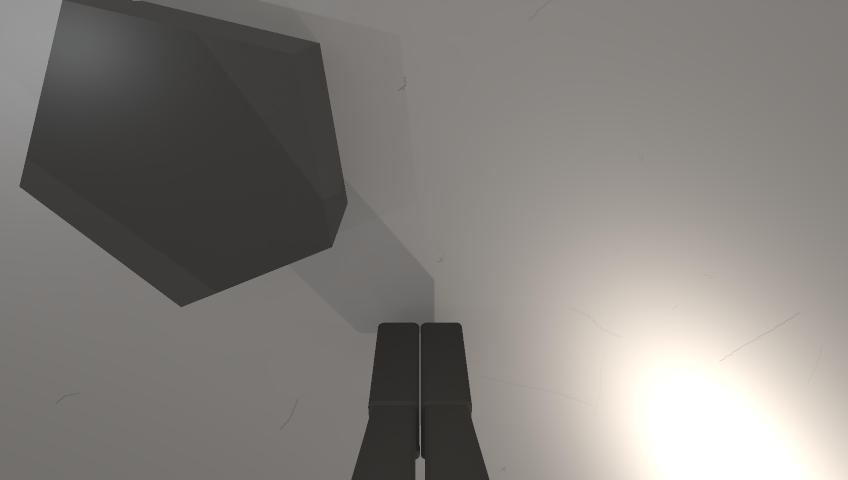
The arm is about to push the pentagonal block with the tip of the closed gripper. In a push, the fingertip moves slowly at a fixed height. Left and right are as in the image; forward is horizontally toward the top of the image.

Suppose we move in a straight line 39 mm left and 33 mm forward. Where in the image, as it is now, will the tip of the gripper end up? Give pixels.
(209, 209)

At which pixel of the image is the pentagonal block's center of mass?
(206, 153)

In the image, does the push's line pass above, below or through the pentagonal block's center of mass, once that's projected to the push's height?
Below it

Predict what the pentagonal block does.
It slides, and turns clockwise by about 25° (seen from above).
